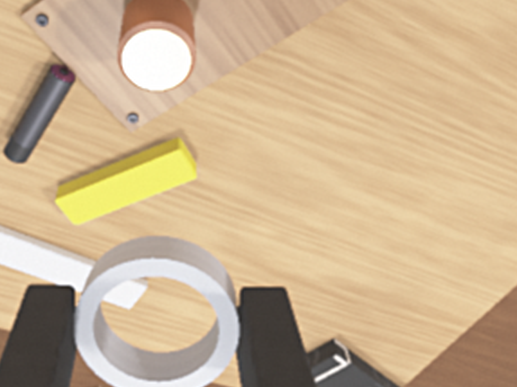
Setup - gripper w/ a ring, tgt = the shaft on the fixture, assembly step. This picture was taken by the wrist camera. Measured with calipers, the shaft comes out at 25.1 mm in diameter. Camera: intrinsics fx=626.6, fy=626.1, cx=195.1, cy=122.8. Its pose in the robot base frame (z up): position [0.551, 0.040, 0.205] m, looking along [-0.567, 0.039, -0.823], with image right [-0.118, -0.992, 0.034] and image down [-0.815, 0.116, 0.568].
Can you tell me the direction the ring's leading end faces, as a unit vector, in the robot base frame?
[-0.27, -0.02, -0.96]
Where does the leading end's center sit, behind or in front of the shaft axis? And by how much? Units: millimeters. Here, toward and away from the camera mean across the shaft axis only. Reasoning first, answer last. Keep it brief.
Leading end at [159, 303], shaft at [156, 60]
Gap along the axis ≈ 84.3 mm
Pushed straight on, it lands at [162, 95]
Its miss has a component of 34.5 px away from the viewer
Scale that way ≈ 2.7 px/mm
Offset = 34.5 / 2.7 = 12.8 mm
So: 12.8 mm behind
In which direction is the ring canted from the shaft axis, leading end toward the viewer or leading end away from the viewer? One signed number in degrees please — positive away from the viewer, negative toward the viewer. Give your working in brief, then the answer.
If it were straight, the ring would be seen about 51° from end-on
It's seen about 35° from end-on
Its rear end leans 51 - 35 = 16° toward the viewer, so its leading end points away from the viewer
So: 16
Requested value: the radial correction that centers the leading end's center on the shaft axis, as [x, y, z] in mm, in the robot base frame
[13.0, 0.1, 0.0]
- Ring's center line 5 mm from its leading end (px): [157, 317]
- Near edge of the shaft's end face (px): [157, 30]
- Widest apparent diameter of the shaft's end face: 67 px
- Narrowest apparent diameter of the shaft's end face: 58 px
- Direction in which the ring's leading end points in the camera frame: [0.02, -0.33, 0.94]
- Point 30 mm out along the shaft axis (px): [154, 113]
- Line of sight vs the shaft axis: 29 degrees
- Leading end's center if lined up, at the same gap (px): [149, 261]
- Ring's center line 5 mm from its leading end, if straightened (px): [159, 322]
